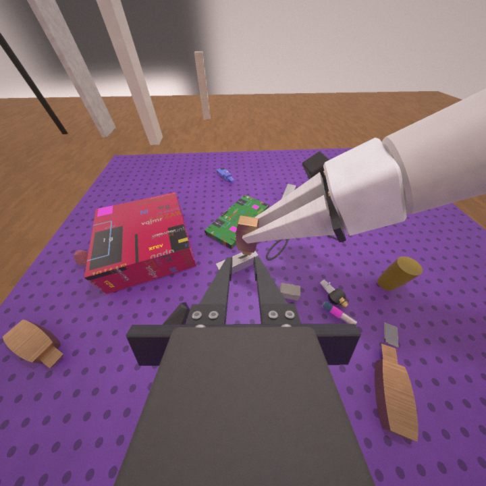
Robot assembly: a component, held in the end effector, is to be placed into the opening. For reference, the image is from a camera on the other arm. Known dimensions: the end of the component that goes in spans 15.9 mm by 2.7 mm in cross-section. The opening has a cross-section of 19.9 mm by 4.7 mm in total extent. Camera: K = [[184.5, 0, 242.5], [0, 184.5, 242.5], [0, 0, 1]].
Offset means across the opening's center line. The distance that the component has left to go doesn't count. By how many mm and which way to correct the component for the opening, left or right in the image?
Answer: 5 mm left
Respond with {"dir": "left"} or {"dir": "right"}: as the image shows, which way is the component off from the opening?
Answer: {"dir": "right"}
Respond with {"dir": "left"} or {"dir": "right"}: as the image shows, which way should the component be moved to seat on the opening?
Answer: {"dir": "left"}
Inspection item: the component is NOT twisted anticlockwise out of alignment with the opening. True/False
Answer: True
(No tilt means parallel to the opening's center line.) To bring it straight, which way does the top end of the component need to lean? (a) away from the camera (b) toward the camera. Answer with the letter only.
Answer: a
